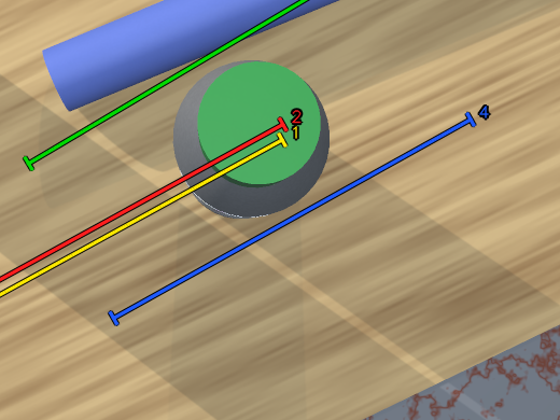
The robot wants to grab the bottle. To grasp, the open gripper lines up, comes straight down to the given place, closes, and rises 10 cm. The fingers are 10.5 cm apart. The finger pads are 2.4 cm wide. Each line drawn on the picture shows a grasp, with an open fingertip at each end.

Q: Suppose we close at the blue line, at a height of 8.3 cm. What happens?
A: It slips out as the fingers close.
